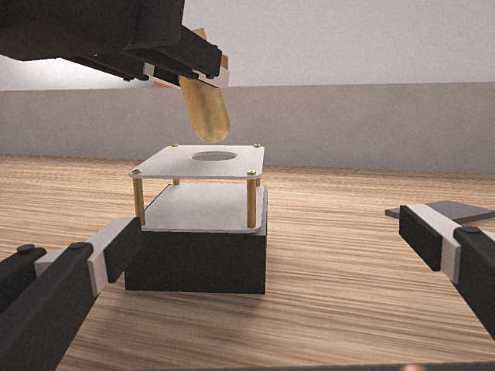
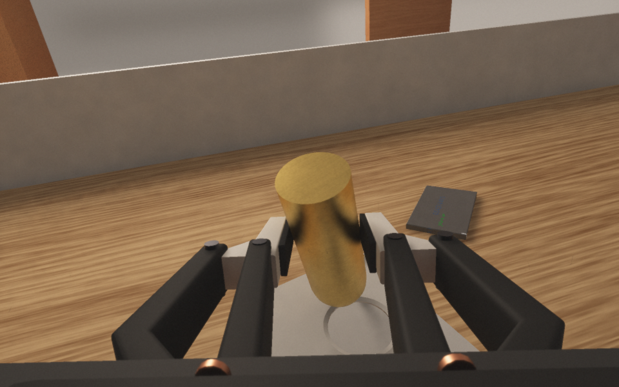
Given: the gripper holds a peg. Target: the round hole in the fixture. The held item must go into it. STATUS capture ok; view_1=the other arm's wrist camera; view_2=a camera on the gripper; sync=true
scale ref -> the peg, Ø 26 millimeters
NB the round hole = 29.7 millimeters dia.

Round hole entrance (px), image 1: [213, 155]
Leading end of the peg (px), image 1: [216, 141]
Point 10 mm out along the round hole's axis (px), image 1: [213, 141]
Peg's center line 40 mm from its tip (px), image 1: [200, 85]
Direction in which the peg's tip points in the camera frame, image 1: [0.25, 0.90, 0.35]
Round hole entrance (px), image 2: [360, 324]
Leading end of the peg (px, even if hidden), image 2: [341, 291]
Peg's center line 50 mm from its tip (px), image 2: [324, 223]
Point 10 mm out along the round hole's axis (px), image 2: [361, 309]
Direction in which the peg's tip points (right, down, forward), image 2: [0.20, 0.71, 0.67]
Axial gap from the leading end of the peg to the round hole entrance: 7.2 mm
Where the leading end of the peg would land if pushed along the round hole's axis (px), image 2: [341, 302]
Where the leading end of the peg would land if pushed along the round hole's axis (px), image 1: [217, 151]
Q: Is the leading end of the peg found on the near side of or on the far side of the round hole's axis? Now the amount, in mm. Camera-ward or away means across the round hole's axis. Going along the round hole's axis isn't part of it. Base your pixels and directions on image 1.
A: Far side, 15.2 mm
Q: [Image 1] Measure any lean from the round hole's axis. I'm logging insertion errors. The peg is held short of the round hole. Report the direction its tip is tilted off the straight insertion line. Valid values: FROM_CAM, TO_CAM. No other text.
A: FROM_CAM
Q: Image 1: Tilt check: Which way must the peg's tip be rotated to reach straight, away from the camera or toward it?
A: The tip must be rotated 4° toward the camera.
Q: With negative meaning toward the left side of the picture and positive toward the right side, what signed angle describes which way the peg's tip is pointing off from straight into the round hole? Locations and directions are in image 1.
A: +15°
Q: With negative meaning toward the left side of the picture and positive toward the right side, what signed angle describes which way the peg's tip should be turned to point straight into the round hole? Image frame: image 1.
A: -15°
